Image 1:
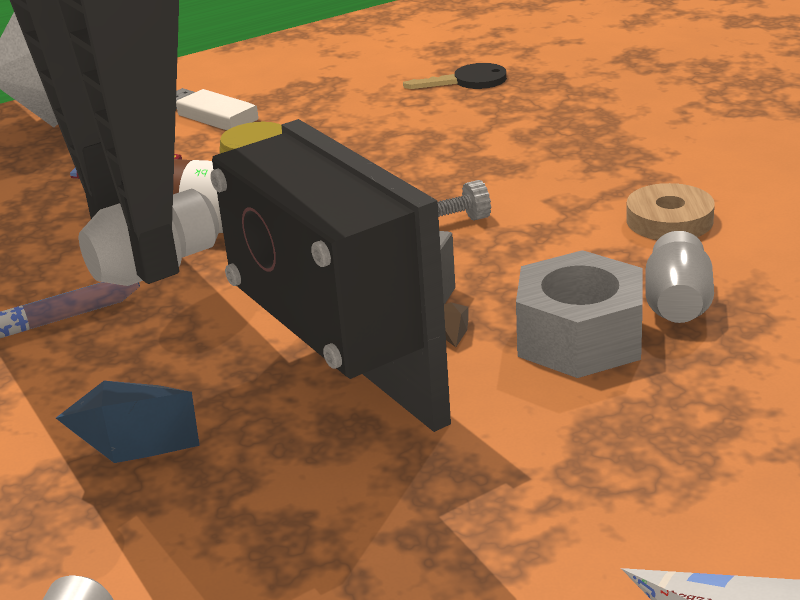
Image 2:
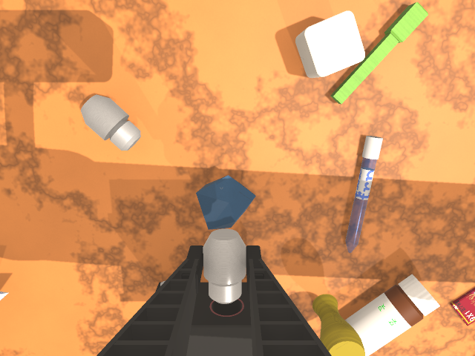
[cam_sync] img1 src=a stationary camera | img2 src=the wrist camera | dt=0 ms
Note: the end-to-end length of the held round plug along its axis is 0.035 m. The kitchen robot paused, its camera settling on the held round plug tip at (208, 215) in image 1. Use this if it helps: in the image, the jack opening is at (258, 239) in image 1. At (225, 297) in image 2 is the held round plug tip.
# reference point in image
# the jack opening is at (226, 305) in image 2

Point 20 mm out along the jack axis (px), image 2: (226, 274)
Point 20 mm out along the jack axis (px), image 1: (196, 262)
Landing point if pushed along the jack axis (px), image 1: (253, 199)
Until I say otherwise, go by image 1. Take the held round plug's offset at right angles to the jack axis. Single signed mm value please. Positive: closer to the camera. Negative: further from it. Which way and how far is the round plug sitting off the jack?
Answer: 6.7
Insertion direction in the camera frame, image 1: [0.83, -0.34, 0.45]
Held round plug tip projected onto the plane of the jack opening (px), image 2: (225, 320)
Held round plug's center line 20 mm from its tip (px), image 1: (143, 237)
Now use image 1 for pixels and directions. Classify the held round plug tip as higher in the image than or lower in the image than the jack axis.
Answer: Higher
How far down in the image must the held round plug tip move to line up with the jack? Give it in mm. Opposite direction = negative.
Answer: 11.1
